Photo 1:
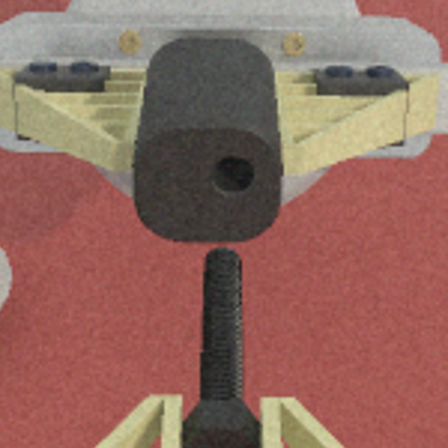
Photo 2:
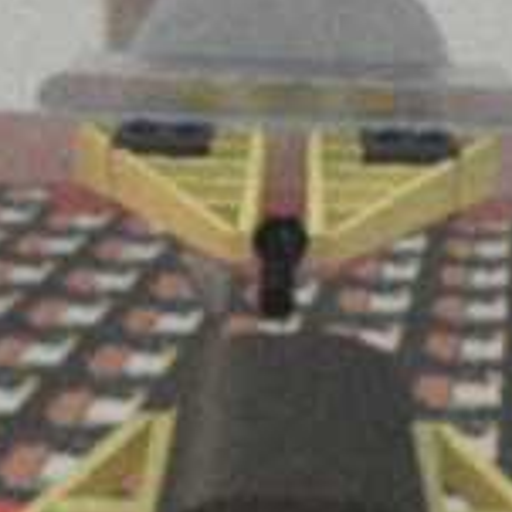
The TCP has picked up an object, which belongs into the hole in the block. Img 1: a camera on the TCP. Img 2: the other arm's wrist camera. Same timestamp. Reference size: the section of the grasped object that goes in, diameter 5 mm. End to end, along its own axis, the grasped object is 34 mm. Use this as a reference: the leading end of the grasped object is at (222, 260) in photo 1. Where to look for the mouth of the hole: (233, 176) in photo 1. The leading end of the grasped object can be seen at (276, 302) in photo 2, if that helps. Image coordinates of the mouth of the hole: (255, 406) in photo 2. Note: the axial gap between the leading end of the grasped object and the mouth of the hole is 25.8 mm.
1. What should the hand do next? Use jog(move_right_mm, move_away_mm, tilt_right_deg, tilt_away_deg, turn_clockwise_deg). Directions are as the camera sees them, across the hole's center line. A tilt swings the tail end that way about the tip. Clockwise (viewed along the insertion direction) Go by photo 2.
jog(-1.4, 1.6, 0, -4, 0)
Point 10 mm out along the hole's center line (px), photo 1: (233, 209)
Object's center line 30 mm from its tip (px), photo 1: (221, 427)
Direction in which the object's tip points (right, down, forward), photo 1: [0.02, -0.65, 0.76]
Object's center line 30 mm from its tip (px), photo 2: (280, 242)
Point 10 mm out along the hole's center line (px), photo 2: (259, 366)
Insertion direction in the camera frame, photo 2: [-0.01, 0.39, -0.92]
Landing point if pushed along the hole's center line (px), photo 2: (270, 392)
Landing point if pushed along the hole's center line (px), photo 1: (223, 167)
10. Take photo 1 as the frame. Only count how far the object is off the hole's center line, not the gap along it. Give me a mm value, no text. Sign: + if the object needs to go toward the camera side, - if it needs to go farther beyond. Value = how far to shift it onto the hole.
-1.6
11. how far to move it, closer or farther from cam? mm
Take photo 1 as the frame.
farther, 1.6 mm
